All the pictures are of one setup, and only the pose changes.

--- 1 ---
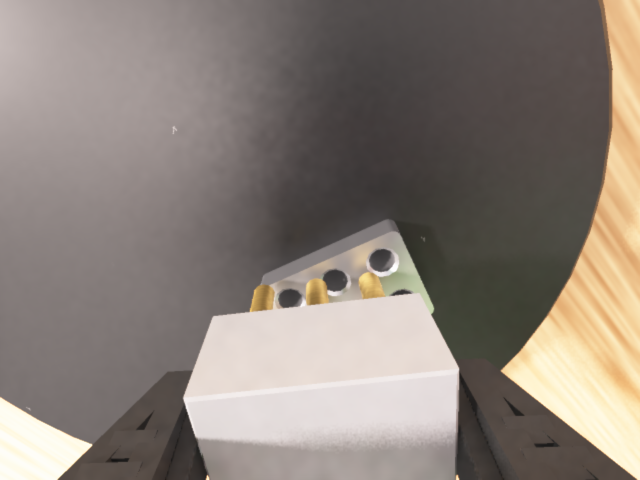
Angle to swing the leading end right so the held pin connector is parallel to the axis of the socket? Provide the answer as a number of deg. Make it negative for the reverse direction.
3

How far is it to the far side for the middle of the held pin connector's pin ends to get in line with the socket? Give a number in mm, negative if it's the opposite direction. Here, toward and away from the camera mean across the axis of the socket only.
0.0

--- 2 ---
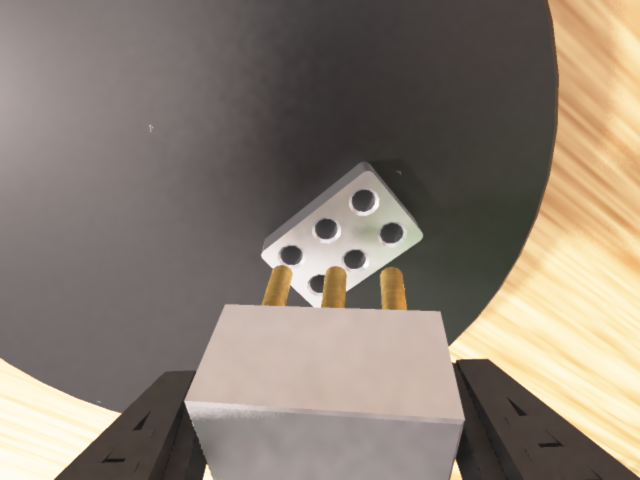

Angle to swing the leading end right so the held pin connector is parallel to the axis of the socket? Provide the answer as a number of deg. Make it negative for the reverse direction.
-7

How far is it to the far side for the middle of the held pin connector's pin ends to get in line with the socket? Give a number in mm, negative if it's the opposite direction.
-2.2

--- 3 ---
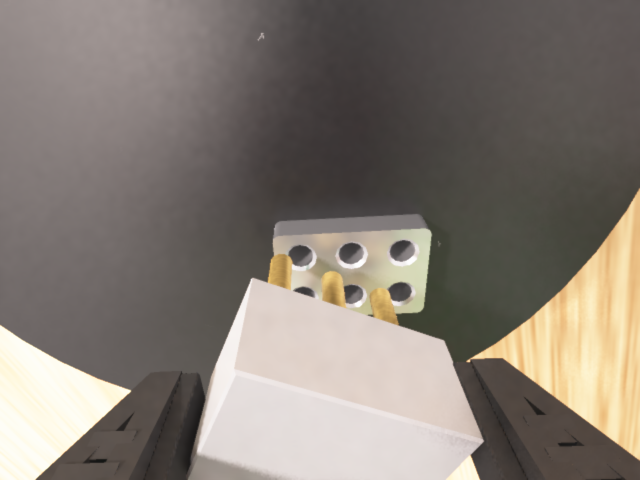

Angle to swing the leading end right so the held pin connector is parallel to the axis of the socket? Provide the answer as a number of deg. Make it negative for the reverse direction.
0

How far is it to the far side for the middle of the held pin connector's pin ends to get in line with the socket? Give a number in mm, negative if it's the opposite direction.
-0.8

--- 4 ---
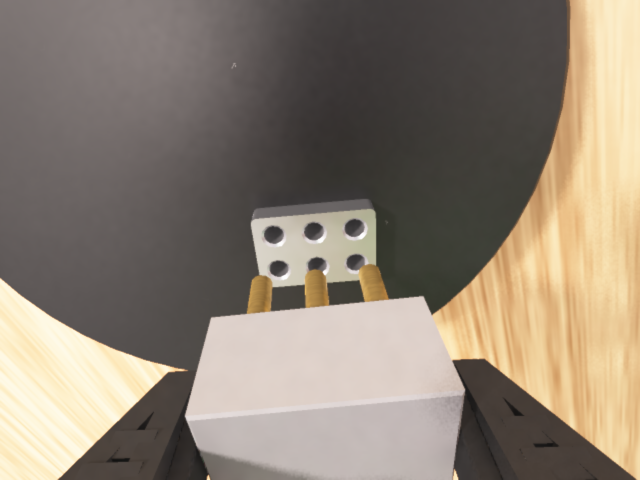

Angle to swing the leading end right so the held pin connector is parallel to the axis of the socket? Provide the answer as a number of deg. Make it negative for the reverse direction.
1

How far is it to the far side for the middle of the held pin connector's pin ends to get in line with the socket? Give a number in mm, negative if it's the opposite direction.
3.1

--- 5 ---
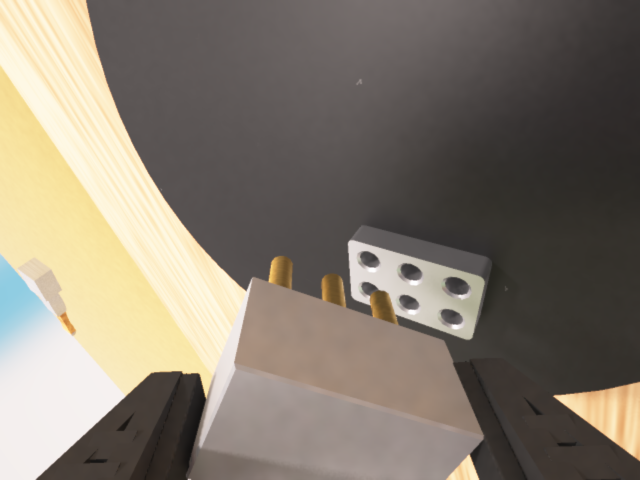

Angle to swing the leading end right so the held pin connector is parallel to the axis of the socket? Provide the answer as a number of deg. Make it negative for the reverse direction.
25

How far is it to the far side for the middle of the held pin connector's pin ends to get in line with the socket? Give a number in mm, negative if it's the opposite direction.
5.1

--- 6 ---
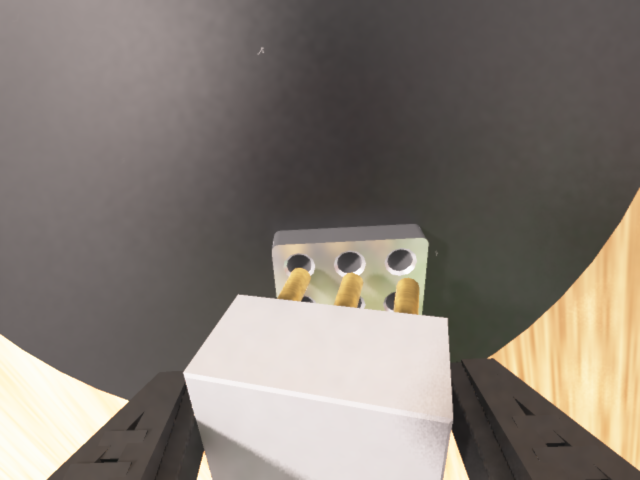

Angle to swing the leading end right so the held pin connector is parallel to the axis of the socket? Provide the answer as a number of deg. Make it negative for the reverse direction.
-15

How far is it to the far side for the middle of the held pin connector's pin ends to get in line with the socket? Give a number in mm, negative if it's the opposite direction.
-0.3

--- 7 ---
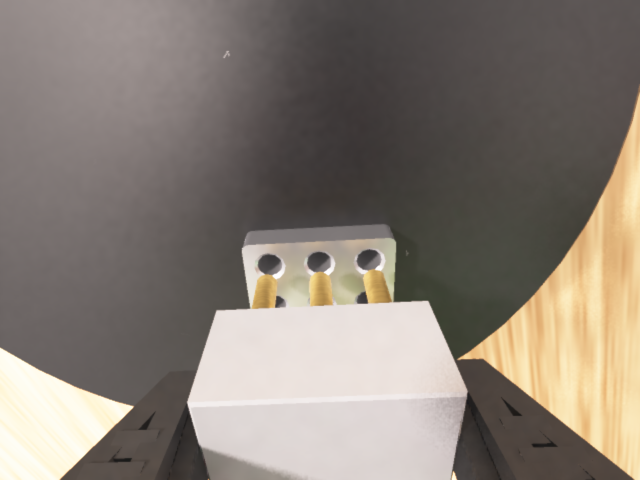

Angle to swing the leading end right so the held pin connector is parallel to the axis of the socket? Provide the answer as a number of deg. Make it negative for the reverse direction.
0

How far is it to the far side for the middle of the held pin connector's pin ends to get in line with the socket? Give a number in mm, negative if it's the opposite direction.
0.0

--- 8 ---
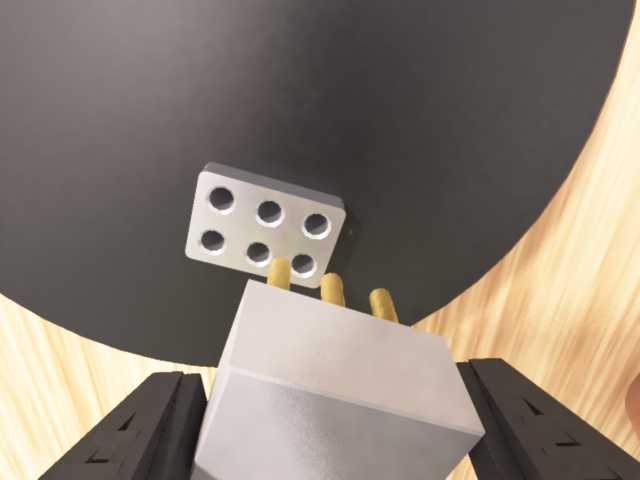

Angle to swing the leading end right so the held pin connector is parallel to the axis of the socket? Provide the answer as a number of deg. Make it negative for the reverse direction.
0

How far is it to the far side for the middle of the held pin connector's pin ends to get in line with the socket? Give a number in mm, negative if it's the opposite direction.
-6.2
